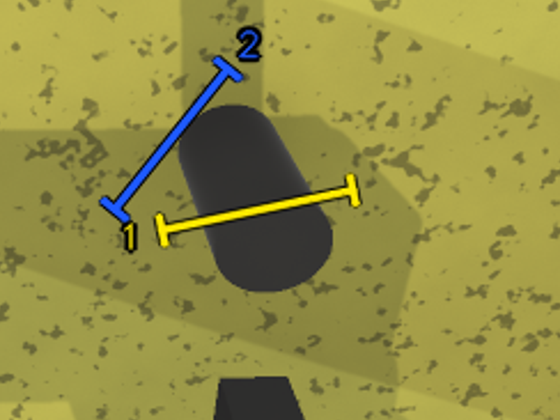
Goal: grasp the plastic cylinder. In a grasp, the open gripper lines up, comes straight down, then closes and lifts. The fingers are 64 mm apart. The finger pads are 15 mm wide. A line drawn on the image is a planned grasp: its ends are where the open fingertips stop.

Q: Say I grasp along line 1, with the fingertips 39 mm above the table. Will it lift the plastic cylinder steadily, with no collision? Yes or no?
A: Yes
